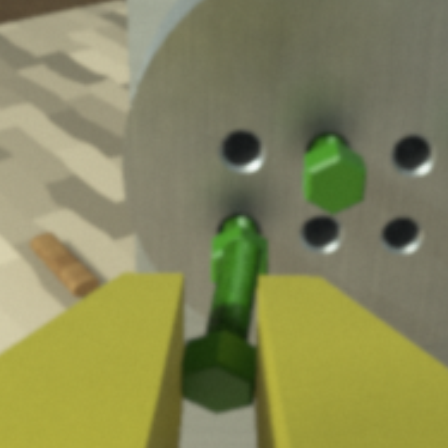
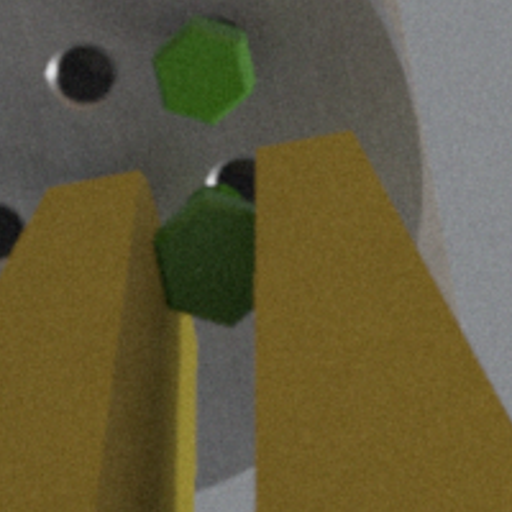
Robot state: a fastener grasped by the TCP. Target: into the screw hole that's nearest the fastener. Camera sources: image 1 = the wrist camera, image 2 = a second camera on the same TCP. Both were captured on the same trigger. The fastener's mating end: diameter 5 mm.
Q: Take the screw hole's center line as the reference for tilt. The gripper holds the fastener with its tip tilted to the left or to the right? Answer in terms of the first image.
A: The tip is tilted to the right.

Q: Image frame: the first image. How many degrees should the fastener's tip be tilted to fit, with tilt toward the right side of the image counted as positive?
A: -8°

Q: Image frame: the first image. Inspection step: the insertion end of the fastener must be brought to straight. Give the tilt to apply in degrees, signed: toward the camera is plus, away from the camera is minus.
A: -9°

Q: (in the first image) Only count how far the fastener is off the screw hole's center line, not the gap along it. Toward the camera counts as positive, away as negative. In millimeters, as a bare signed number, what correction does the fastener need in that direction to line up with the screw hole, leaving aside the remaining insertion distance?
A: 4.2

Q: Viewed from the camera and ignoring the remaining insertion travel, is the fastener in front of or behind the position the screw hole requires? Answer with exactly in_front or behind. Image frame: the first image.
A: behind
